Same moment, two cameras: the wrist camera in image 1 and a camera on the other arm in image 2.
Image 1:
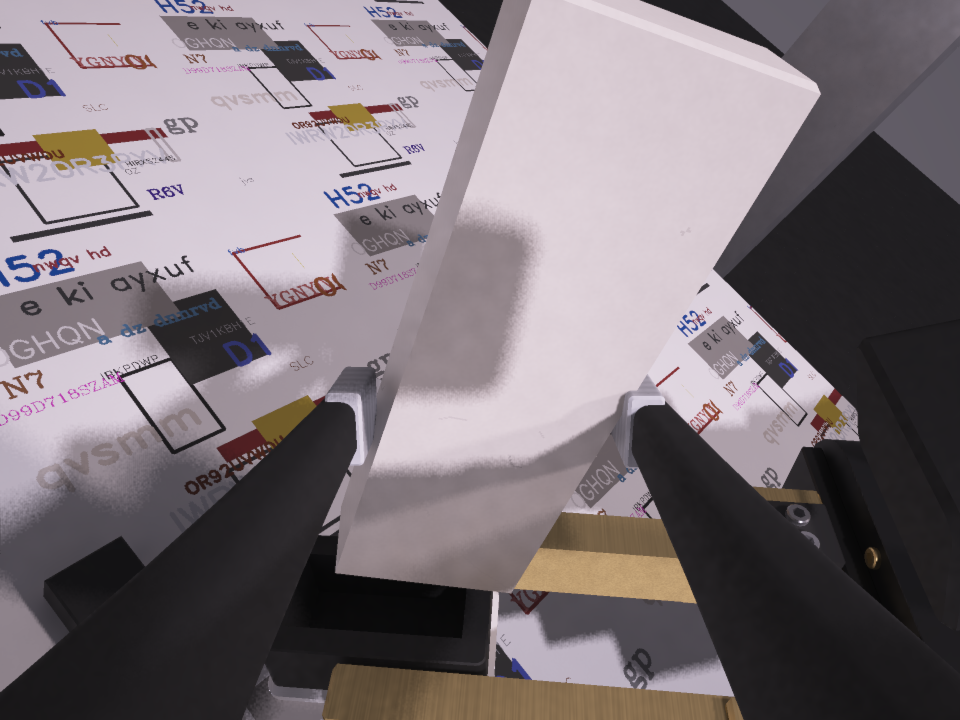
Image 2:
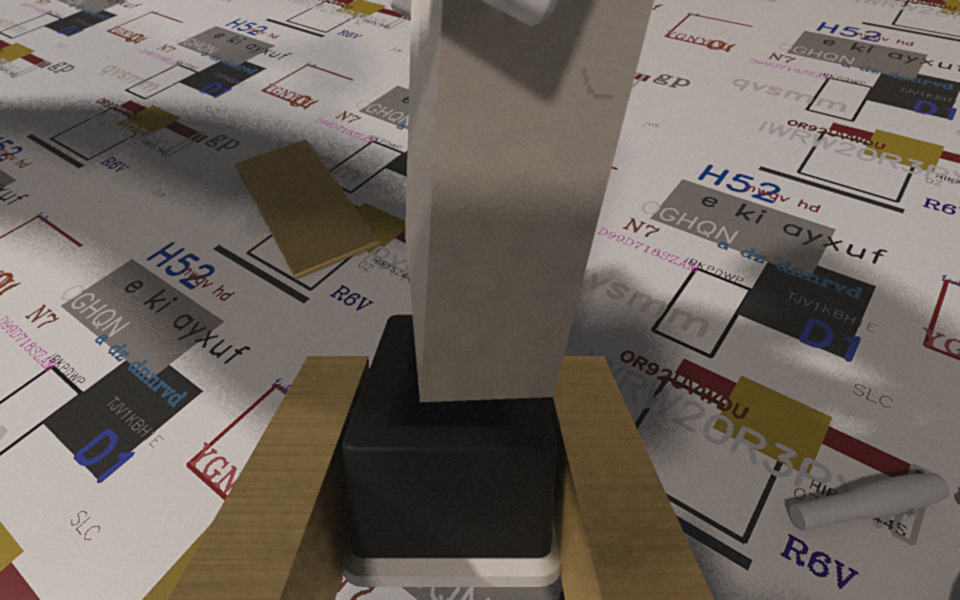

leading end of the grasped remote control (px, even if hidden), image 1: [424, 551]
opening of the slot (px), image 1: [380, 593]
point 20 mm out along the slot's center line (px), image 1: [370, 544]
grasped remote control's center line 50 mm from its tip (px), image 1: [502, 381]
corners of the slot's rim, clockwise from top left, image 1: [306, 553], [469, 563], [461, 638], [285, 626]
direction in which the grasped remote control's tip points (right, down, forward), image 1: [-0.32, 0.75, 0.58]
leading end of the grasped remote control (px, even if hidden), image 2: [467, 308]
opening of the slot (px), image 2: [454, 365]
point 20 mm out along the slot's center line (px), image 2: [453, 253]
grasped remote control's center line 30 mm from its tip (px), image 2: [490, 108]
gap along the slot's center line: 14.6 mm
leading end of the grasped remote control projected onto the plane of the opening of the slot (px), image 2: [468, 395]
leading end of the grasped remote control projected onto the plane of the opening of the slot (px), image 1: [428, 587]
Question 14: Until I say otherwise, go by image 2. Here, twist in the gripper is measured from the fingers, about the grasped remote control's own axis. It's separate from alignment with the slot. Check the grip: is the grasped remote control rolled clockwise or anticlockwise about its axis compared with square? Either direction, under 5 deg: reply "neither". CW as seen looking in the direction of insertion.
anticlockwise
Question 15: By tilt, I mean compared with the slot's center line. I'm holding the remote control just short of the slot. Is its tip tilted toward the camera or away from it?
Away from the camera.
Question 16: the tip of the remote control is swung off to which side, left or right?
left
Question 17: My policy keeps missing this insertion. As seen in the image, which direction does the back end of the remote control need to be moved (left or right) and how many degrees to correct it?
Left, 5 degrees
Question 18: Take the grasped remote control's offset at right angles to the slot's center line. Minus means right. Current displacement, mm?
-2.2 mm
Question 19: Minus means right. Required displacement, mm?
2.2 mm
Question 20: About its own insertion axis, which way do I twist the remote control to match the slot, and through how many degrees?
Clockwise, through 9 degrees.
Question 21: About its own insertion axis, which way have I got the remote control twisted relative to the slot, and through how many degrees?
Counterclockwise, through 9 degrees.
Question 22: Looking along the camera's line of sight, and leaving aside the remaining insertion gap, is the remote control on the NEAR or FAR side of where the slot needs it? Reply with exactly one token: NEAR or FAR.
NEAR
